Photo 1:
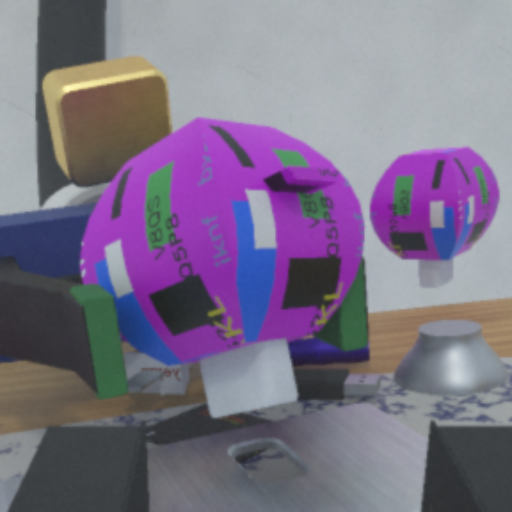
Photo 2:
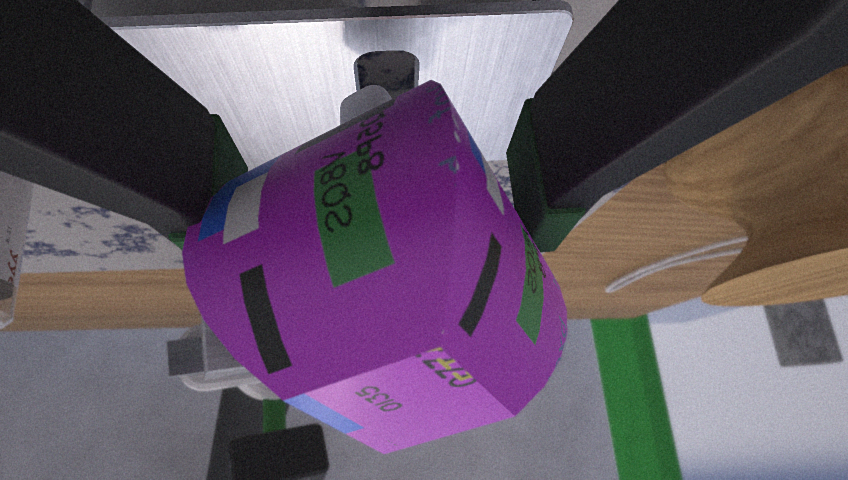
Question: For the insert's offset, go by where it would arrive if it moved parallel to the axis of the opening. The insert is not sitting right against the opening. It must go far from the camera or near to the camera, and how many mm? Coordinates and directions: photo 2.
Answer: Far from the camera, by 3.3 mm.

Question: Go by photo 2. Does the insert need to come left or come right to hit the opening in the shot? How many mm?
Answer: Right, 1.4 mm

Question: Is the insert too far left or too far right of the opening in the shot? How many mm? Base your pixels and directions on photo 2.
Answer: Left, 1.4 mm

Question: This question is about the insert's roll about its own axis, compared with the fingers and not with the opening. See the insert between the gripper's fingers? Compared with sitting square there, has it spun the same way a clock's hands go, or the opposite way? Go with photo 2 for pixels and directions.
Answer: It has spun the opposite way to a clock's hands, by 28°.

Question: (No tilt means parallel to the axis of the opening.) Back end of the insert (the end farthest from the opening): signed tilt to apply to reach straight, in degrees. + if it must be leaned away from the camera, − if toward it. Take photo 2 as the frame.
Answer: 21°

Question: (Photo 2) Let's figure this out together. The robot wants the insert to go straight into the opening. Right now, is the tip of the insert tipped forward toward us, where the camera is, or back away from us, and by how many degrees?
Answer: Back away from us, 21 degrees.

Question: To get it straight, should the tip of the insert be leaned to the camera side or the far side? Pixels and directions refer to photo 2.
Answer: Lean it 21° to the camera side.

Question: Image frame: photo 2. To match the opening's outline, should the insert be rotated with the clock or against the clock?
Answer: with

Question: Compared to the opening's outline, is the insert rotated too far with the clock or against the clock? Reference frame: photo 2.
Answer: against
